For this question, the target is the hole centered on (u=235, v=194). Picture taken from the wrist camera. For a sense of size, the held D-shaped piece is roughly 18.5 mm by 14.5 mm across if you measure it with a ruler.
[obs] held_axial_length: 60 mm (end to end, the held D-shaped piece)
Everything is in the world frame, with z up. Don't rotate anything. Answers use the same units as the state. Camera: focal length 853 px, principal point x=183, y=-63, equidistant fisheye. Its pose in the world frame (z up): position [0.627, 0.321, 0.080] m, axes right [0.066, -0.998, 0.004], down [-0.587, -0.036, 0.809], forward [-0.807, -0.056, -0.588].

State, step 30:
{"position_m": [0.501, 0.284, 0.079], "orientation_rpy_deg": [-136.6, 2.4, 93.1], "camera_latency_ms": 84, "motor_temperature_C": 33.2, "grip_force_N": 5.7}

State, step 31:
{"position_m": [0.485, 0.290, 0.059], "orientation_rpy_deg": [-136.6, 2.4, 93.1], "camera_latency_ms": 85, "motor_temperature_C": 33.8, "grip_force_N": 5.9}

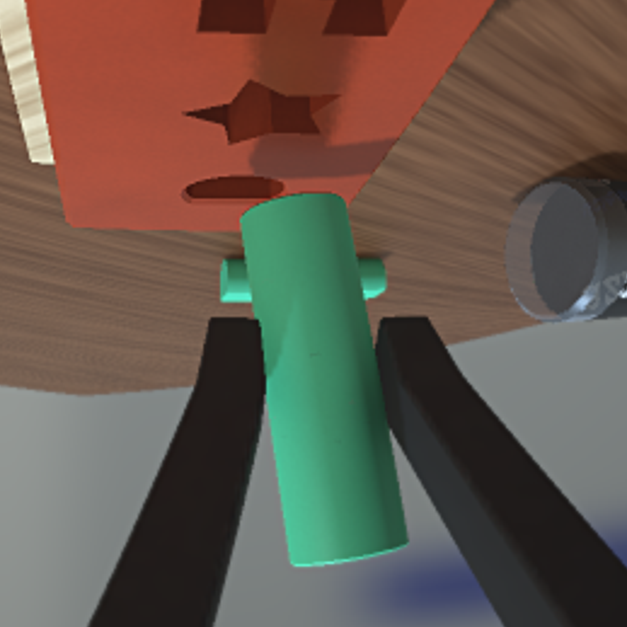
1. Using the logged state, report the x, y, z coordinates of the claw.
[0.485, 0.290, 0.059]

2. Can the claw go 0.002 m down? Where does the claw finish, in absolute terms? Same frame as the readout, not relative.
[0.485, 0.290, 0.057]

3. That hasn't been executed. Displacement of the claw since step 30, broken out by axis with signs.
[-0.016, 0.006, -0.020]
